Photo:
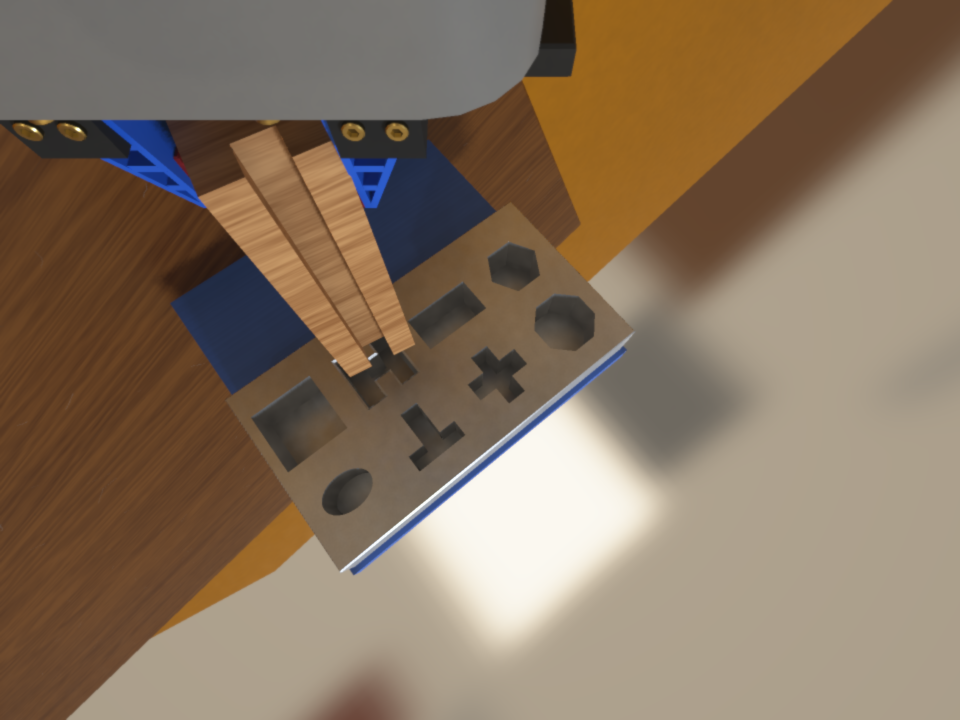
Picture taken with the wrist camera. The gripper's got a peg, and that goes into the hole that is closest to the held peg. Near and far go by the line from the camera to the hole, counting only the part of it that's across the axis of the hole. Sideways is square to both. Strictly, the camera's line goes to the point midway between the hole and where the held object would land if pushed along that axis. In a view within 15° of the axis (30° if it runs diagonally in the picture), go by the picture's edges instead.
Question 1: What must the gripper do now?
Tilt the peg's rear end 4 degrees toward the camera, pivoting on its tip. Twist it 10 degrees counterclockwise, as seen from its rear end. Shift the peg 5 mm left. Then slide it straight in.

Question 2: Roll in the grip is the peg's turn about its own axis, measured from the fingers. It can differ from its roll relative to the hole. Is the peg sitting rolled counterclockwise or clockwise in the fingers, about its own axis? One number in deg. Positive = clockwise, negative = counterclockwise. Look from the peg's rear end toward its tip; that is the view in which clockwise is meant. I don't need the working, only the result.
-29

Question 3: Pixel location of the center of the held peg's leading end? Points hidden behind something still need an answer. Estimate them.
(368, 331)

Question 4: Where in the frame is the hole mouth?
(375, 366)

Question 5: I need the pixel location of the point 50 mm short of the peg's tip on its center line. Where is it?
(332, 269)

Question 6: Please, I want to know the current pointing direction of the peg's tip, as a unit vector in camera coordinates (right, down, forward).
[0.02, 0.35, 0.94]

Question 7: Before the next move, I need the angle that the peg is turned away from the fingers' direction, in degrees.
2 degrees

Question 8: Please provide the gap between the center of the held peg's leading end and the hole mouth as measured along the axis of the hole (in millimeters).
40 mm

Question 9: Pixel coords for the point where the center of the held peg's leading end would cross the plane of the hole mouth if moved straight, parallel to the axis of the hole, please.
(384, 360)
